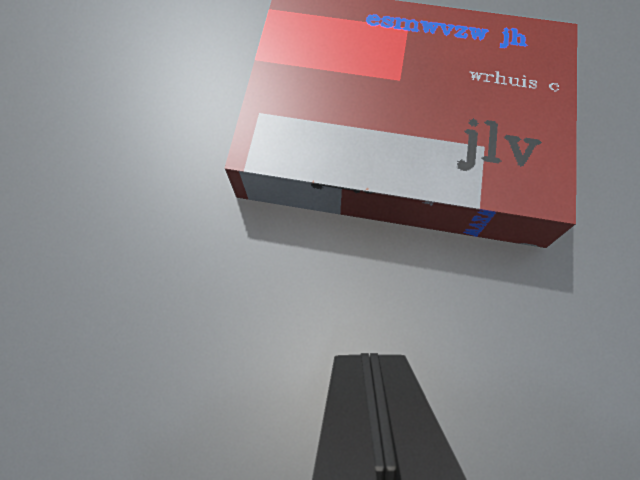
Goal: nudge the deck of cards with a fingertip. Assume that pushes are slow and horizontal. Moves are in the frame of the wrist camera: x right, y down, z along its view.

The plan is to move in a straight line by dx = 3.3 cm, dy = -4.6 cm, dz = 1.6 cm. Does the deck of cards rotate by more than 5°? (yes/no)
yes

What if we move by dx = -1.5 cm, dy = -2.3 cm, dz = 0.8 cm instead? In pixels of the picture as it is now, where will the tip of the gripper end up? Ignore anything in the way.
(305, 264)

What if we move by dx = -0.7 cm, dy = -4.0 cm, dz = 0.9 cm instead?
(335, 195)

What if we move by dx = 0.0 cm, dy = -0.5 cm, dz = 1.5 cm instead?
(363, 334)

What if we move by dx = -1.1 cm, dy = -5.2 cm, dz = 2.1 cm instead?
(321, 156)

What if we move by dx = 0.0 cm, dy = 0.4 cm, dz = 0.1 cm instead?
(368, 380)
